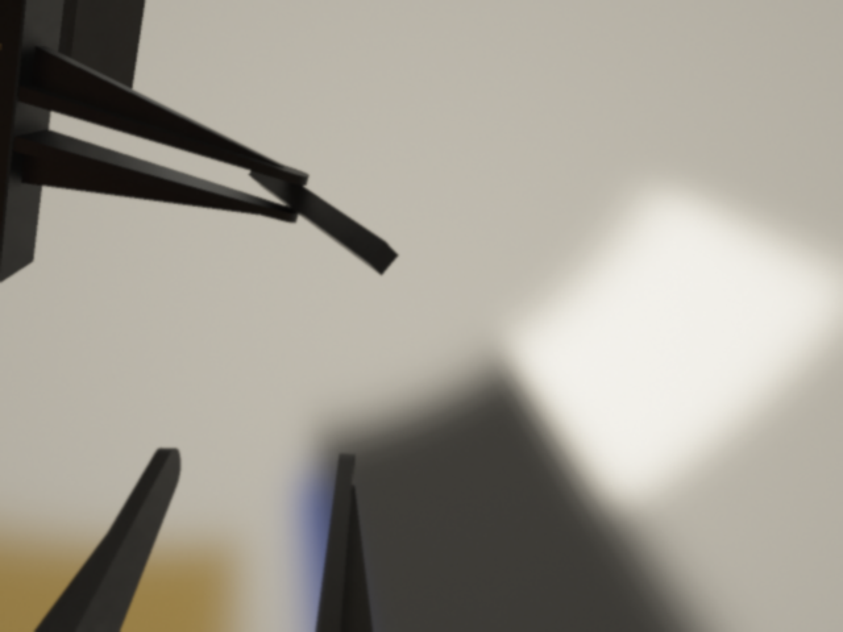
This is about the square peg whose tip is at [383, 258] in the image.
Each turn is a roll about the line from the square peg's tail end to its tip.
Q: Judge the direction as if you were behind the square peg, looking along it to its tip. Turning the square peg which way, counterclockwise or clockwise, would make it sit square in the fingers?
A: clockwise
